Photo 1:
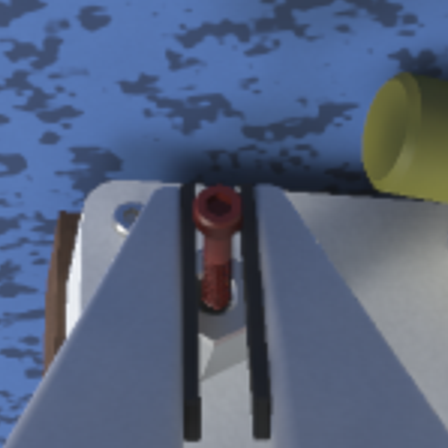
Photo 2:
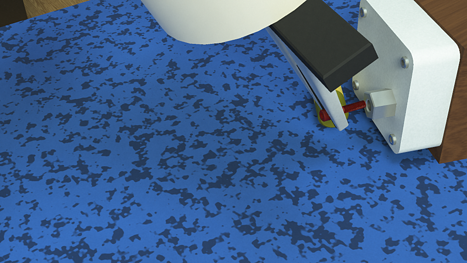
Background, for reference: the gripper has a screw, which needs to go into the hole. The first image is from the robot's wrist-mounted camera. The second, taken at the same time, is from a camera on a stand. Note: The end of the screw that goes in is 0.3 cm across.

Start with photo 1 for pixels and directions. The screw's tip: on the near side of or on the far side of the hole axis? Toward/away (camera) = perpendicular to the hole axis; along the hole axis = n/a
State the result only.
near side

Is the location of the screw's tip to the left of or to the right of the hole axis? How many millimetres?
right, 0.4 mm

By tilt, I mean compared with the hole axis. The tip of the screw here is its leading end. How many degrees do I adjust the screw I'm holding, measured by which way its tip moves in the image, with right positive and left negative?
-8.7°

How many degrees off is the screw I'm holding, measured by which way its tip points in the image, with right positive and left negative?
8.7°
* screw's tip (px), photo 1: (216, 295)
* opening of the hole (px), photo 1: (213, 293)
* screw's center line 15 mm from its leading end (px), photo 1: (218, 222)
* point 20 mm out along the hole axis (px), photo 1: (250, 194)
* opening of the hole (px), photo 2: (368, 105)
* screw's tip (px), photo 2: (364, 103)
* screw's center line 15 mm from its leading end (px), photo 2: (329, 113)
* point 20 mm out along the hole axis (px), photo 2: (318, 114)
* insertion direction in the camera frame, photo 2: [0.97, -0.17, 0.15]
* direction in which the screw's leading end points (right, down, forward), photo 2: [0.93, -0.26, 0.28]
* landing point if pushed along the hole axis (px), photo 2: (368, 103)
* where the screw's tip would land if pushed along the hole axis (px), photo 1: (214, 303)

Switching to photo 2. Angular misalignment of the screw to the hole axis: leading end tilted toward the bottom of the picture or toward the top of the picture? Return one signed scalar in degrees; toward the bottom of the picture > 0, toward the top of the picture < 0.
-5.6

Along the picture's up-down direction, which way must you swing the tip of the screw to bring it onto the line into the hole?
Downward

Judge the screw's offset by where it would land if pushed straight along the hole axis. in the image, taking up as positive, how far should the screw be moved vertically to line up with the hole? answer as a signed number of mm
-0.9 mm

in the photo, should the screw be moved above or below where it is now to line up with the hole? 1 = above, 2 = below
2
